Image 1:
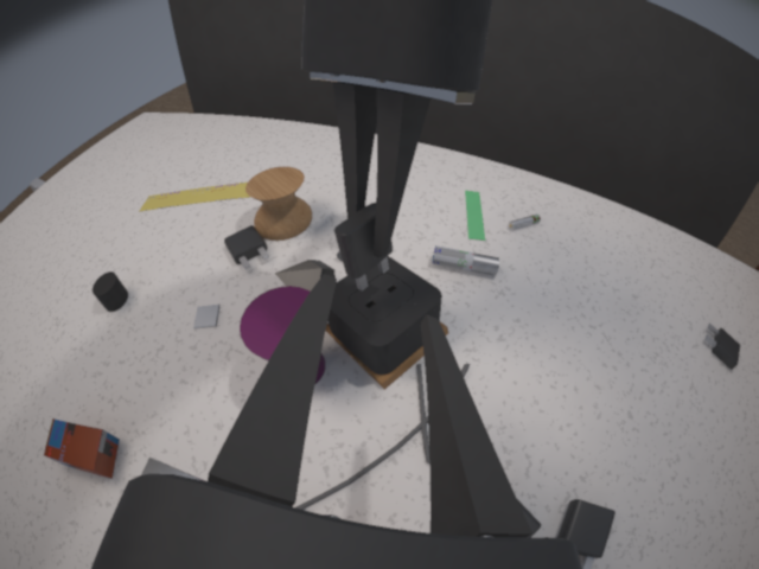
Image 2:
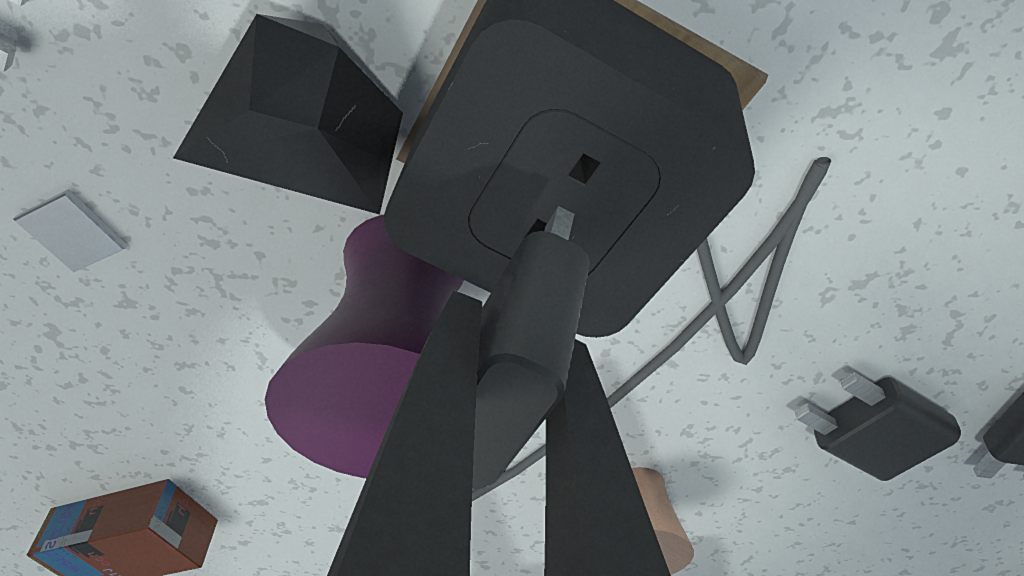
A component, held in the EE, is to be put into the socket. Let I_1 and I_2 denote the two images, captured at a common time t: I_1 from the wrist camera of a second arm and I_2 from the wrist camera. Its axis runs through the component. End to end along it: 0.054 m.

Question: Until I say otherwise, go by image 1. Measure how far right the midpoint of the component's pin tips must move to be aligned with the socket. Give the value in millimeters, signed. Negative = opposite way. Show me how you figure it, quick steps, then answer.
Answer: Tip at (373, 279), socket at (381, 296)
Gap along the axis ≈ 18.7 mm
Pushed straight in, it lands at (375, 296)
Its miss has a component of 5.3 px left
Scale that way ≈ 1.32 px/mm
Offset = 5.3 / 1.32 = 4.0 mm
So: 4.0
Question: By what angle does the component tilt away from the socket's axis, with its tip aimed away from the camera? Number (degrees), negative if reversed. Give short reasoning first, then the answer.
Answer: If it were straight, the component would be seen about 46° from end-on
It's seen about 48° from end-on
Its tail end leans 48 - 46 = 2° away from the camera, so its tip points toward the camera
So: -2
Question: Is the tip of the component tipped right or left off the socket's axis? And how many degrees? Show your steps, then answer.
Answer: Tip at (373, 279)
50 mm back along its center line: (361, 221)
If it were straight, that would be at (367, 222)
The difference has a component of 5.8 px left
At about 1.59 px/mm, that's 5.8 / 1.59 = 3.6 mm
Its tail end leans asin(3.6 / 50) = 4° that way, so its tip points right
So: right, 4 degrees
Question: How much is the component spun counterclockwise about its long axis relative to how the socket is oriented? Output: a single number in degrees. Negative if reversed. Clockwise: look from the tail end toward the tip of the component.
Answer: 4
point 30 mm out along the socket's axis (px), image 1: (378, 267)
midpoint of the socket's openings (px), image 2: (560, 202)
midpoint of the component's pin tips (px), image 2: (539, 252)
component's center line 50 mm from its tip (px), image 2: (493, 415)
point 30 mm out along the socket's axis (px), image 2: (551, 279)
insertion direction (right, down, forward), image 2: [0.11, -0.64, 0.76]
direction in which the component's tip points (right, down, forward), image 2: [0.19, -0.63, 0.75]
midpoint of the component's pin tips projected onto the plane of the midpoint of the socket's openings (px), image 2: (545, 207)
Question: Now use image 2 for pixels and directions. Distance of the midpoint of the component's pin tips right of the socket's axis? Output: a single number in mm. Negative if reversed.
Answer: -3.5
